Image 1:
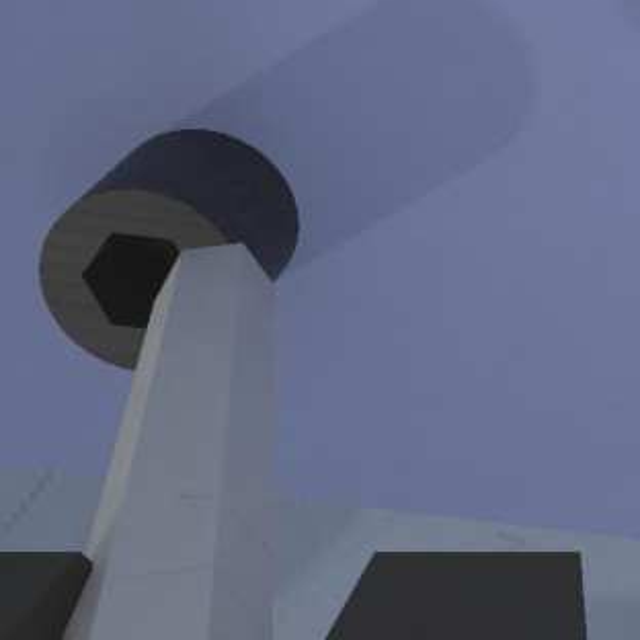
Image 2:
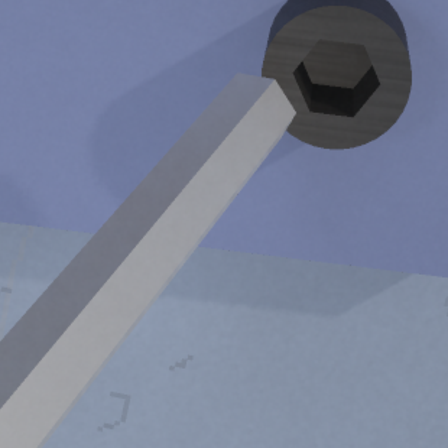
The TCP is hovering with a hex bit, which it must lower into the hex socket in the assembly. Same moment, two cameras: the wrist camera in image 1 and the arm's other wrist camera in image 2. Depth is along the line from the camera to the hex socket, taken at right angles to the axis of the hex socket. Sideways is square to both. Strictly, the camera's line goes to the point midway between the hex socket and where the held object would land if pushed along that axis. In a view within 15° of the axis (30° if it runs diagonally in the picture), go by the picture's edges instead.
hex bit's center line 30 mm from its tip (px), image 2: [34, 378]
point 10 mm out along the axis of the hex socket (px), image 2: [335, 121]
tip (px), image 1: [215, 292]
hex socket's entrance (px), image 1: [141, 282]
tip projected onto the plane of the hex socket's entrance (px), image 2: [263, 91]
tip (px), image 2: [261, 103]
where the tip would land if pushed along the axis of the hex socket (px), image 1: [238, 266]
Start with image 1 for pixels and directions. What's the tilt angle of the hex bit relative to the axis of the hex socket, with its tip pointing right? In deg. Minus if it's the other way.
-6
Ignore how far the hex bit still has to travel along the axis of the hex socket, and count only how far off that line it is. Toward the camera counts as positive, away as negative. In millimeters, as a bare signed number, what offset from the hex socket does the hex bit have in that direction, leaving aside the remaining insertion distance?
5
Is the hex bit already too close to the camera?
Yes
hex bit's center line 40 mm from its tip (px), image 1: [181, 535]
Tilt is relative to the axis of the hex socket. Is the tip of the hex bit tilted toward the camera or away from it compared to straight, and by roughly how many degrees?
Away from the camera, 26°
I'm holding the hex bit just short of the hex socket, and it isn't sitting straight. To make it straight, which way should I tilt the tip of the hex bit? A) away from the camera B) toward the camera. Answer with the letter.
B
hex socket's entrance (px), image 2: [336, 78]
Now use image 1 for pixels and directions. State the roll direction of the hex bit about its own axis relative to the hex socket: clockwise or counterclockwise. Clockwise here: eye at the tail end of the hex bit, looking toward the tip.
counterclockwise
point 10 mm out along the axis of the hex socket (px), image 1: [52, 376]
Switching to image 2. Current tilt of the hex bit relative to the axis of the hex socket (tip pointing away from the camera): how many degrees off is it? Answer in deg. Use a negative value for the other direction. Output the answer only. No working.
-18
